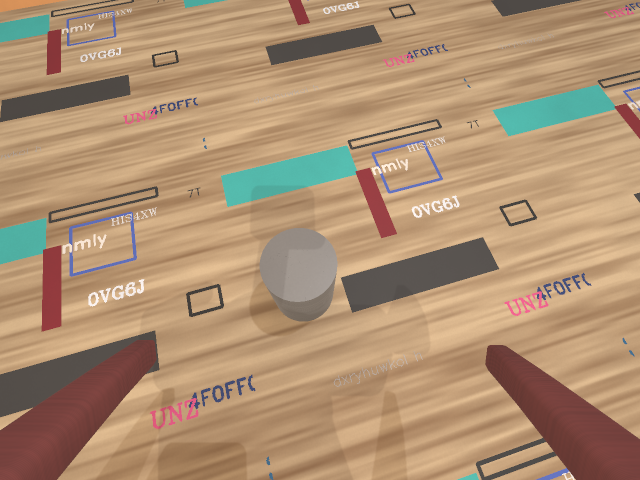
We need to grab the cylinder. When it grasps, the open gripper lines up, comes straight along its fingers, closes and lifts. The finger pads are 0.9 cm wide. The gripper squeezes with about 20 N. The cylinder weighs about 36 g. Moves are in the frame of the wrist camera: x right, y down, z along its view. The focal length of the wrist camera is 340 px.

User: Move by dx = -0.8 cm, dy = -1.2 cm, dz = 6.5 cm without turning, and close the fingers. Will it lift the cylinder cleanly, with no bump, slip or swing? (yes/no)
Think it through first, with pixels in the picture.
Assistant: Open fingertips: [203, 281] and [403, 284]
Their height above the table: 2.4 cm
Way in: clear.
The fingers overlap it by 2.9 cm from their tips.
Width at the pads: 3.1 cm
Once gripped, the pads press on it head-on.
Weight: about 36 g
Center of mass: [301, 279]
The pads can hold that.
Answer: yes

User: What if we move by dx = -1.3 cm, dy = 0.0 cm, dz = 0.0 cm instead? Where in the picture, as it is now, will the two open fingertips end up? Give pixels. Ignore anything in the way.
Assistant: [111, 350] and [442, 355]

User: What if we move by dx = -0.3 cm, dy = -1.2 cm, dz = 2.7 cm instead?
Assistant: [181, 295] and [441, 298]
